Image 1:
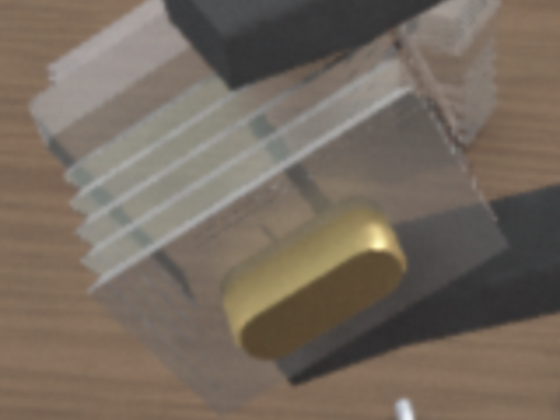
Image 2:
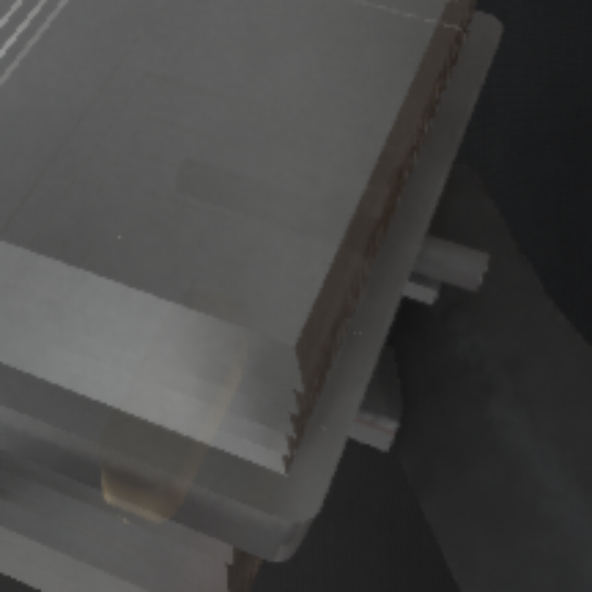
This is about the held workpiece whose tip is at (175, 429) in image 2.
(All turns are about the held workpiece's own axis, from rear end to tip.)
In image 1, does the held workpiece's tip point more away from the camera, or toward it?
Toward

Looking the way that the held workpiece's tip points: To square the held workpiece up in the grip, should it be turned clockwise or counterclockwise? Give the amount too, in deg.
Counterclockwise, 24°

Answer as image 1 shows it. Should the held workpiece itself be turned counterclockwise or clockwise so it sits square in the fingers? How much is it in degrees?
Clockwise, 24°
